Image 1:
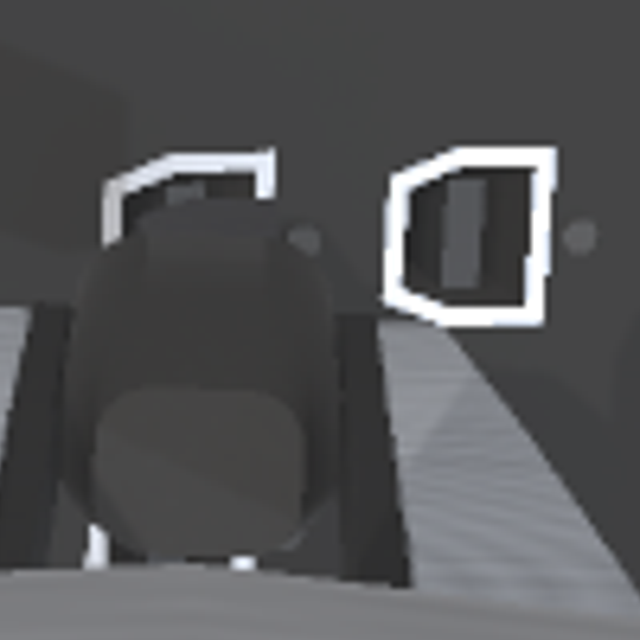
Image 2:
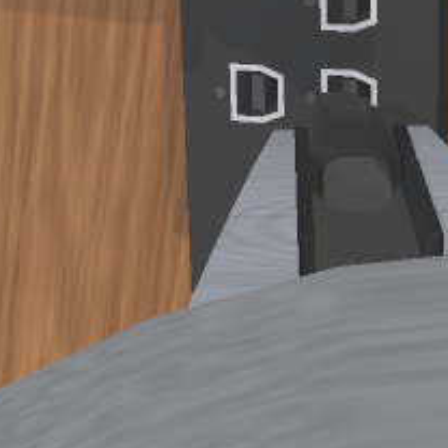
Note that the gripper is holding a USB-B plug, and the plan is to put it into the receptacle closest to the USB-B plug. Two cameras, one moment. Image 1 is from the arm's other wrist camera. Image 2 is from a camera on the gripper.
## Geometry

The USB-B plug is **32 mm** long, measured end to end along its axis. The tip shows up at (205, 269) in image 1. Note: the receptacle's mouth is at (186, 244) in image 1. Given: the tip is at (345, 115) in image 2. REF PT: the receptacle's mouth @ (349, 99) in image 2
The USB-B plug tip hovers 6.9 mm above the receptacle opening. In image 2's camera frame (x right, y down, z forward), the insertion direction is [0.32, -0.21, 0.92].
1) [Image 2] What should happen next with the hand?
Tilt the USB-B plug's tail end 16 degrees left, pivoting on its tip. Move the USB-B plug 1 mm left and 1 mm up in the image. Then slide it straight in.
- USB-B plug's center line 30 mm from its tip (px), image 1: (199, 454)
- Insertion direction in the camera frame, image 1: [-0.23, -0.24, 0.94]
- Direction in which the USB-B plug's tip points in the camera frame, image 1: [0.05, -0.24, 0.97]
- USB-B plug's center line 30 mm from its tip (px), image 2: (356, 178)
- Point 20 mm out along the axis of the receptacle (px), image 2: (319, 135)
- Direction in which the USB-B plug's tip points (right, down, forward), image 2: [0.05, -0.21, 0.98]
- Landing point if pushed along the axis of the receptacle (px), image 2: (354, 103)
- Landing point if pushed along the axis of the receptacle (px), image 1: (171, 234)
